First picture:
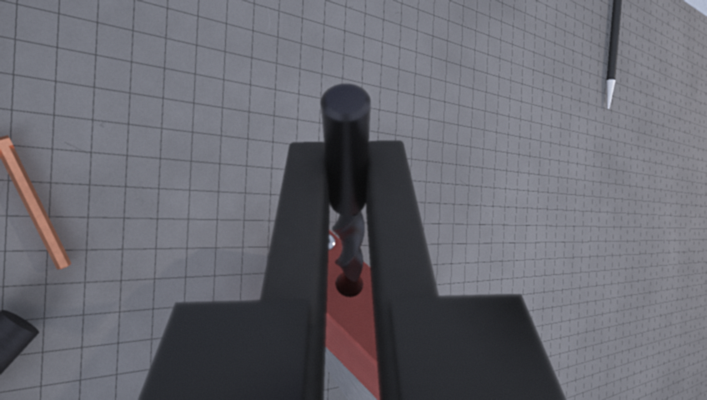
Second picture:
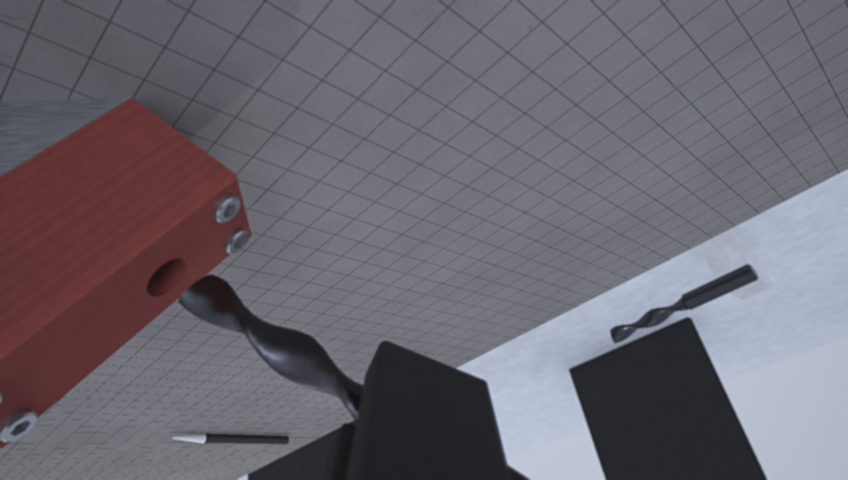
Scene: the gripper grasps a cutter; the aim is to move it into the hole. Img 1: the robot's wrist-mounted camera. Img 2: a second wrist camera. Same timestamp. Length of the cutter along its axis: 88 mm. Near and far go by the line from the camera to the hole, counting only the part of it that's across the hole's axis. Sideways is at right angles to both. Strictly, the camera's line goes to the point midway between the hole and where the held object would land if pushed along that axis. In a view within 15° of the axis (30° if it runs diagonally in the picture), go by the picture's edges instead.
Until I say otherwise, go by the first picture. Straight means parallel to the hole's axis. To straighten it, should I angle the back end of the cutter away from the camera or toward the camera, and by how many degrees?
Away from the camera, 3 degrees
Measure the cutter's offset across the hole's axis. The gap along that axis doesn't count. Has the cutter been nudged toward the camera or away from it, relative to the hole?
Away from it
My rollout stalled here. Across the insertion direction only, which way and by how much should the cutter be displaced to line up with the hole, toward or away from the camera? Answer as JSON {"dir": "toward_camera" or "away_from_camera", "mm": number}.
{"dir": "toward_camera", "mm": 2.4}
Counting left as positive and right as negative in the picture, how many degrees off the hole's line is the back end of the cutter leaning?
6°
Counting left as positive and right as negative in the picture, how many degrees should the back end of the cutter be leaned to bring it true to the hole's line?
-6°
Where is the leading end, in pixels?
(349, 270)
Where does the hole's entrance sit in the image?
(349, 283)
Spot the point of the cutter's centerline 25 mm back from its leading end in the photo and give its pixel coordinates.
(348, 239)
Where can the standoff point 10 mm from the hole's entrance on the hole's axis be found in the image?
(352, 272)
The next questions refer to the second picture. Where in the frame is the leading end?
(196, 288)
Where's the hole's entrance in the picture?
(167, 277)
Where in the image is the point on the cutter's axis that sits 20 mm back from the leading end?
(265, 335)
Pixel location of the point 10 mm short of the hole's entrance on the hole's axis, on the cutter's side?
(199, 304)
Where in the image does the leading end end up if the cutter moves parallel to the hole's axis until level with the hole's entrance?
(178, 273)
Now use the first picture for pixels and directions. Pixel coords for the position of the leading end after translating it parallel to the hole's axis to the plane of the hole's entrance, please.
(347, 276)
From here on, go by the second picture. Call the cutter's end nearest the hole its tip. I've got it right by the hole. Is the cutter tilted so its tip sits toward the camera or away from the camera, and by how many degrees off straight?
Tip away from the camera, 5°
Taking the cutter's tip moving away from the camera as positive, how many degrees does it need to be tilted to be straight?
-5°
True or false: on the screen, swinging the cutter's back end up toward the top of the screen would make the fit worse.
True
